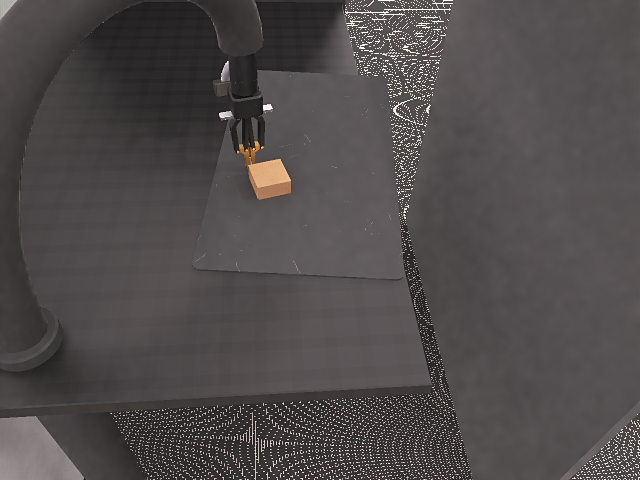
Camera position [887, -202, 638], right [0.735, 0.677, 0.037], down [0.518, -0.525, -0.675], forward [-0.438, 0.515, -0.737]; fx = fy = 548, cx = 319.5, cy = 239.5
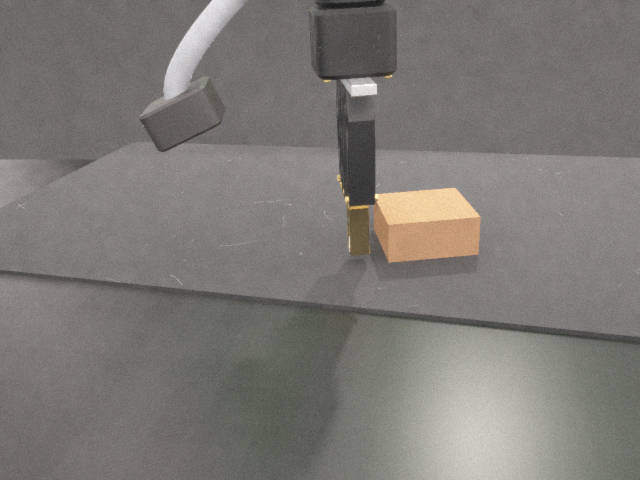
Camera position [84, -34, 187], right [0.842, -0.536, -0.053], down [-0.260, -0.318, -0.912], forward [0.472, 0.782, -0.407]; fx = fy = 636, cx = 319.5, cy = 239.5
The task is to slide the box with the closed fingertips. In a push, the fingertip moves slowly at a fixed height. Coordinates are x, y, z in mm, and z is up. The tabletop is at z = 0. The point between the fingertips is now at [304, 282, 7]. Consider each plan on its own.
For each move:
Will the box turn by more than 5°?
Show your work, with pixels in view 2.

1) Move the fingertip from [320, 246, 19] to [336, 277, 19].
Center of mass: [423, 223]
Path: [411, 245] to [400, 224]
Looking along the push, its line passes 19 mm left of the center of mass.
Pushing on the left turns it clockwise.
Answer: Yes.

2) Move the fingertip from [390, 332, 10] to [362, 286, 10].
Center of mass: [423, 223]
Path: [410, 196] to [420, 222]
Looking along the push, its line passes 1 mm right of the center of mass.
That leaves almost no lever to turn it.
Answer: No.
